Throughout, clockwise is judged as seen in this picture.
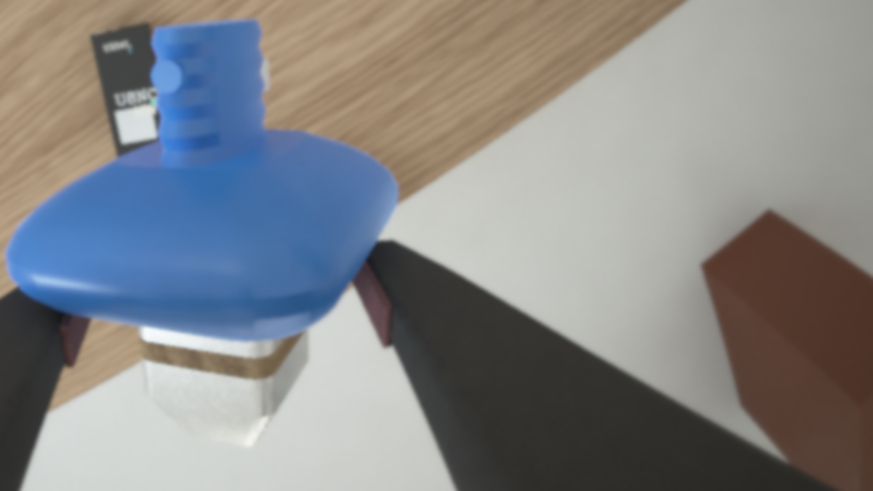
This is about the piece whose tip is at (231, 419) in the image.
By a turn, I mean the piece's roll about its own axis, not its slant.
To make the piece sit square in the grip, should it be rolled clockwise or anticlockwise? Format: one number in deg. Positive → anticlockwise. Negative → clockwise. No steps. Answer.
+24
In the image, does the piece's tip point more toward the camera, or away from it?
Away
